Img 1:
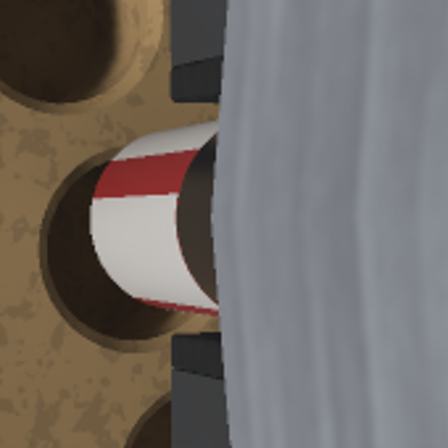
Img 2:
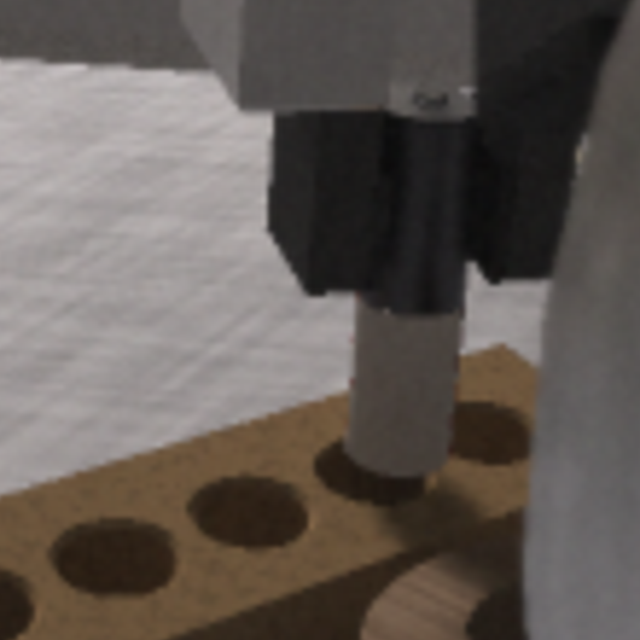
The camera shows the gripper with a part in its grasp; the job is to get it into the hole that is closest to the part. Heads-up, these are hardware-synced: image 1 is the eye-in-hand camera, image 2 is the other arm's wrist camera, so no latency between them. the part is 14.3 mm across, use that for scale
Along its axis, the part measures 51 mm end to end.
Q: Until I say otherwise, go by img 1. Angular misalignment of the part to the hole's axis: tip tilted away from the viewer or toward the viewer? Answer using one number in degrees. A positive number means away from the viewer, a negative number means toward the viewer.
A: 4
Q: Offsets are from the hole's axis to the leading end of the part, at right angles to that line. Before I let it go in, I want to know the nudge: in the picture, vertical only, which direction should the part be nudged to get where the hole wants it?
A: Down
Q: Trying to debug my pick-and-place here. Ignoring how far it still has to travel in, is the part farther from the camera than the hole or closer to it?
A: Farther
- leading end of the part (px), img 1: (177,219)
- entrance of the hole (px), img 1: (140,248)
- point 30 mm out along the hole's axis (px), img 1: (293,255)
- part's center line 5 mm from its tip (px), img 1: (195,219)
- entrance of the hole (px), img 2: (375,470)
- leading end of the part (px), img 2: (398,452)
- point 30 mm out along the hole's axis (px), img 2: (395,278)
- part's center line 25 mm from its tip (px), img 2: (412,285)
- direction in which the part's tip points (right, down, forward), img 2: [-0.14, 0.84, 0.53]
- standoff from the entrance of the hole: 3.8 mm
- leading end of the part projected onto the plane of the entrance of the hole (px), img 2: (395,475)
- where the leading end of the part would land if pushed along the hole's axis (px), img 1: (160,219)
